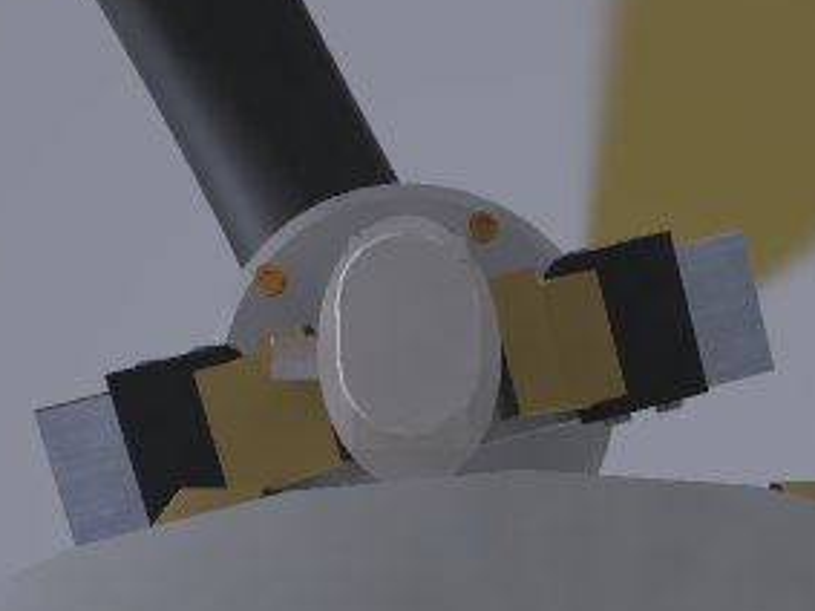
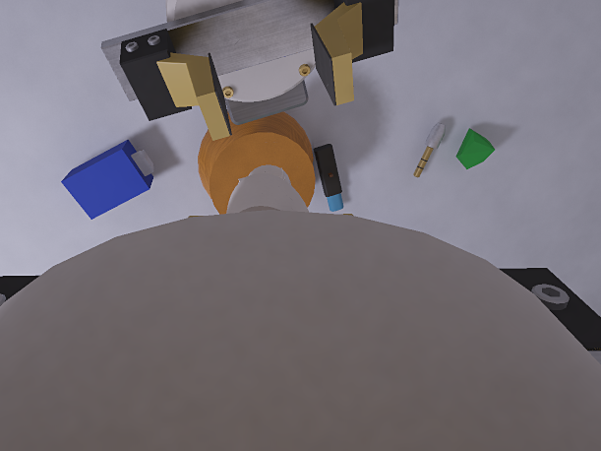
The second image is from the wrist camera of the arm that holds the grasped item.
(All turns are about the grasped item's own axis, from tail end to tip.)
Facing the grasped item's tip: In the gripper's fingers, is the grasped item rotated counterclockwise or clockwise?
clockwise

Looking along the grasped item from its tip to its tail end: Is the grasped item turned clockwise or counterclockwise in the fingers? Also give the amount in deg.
clockwise, 14°

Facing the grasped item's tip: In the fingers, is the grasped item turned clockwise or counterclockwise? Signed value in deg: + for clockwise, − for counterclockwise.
14

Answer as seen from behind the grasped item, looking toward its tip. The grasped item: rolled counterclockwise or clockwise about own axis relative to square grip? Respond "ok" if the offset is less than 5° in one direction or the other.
counterclockwise

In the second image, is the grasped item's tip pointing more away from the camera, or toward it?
away
